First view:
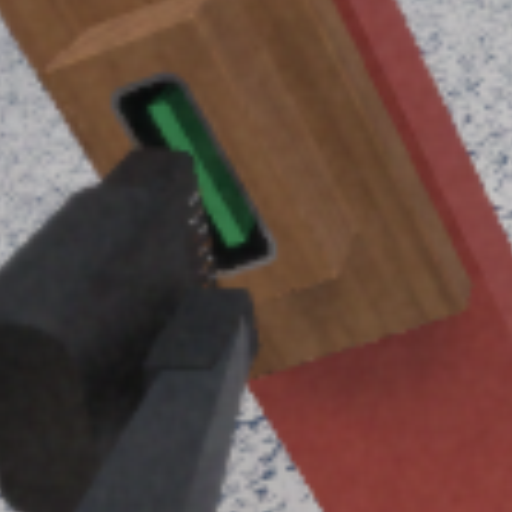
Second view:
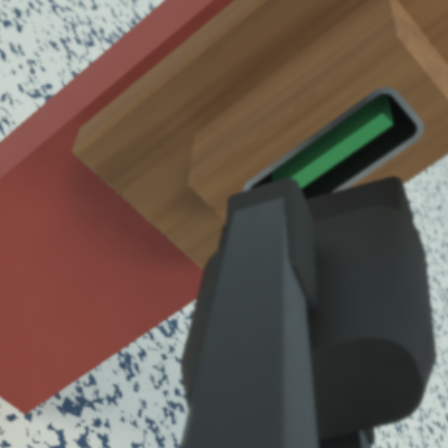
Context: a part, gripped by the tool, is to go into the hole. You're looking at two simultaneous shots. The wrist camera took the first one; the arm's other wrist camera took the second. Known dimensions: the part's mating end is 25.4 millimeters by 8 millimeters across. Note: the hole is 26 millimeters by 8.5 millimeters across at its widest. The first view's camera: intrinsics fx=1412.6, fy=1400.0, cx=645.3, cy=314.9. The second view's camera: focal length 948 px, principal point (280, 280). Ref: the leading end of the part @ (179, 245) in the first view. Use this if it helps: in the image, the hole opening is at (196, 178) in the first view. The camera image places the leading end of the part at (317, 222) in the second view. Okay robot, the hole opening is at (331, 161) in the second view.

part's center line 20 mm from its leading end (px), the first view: (107, 336)
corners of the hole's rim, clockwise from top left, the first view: (112, 97), (174, 75), (275, 254), (216, 274)
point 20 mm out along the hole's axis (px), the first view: (147, 251)
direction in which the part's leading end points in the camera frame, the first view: [0.10, -0.53, 0.84]
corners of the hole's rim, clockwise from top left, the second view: (244, 190), (386, 88), (422, 130), (280, 227)
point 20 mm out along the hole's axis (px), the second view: (337, 242)
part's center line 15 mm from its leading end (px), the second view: (312, 283)
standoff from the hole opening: 12.7 mm
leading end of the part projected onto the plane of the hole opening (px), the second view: (314, 173)
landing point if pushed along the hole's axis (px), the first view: (208, 199)
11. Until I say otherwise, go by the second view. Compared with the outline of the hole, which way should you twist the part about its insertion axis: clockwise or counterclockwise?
Twist it counterclockwise.
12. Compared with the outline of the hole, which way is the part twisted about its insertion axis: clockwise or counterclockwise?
It's twisted clockwise.
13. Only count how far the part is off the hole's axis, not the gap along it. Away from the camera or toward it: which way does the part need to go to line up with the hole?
toward
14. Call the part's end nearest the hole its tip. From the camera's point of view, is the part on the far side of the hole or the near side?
The far side
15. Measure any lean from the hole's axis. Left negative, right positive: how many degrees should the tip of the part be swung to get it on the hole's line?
-4°
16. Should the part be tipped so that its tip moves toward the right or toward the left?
Its tip should move toward the left.
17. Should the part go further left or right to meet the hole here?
right
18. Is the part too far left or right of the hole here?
left
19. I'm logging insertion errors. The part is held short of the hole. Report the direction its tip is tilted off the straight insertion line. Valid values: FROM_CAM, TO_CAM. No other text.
FROM_CAM
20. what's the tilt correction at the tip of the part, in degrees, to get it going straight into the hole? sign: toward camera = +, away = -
+5°
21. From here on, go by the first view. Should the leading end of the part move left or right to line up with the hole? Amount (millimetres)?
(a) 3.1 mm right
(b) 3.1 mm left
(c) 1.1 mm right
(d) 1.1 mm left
d
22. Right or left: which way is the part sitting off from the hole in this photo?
right
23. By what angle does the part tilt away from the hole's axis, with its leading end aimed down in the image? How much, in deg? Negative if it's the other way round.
-2
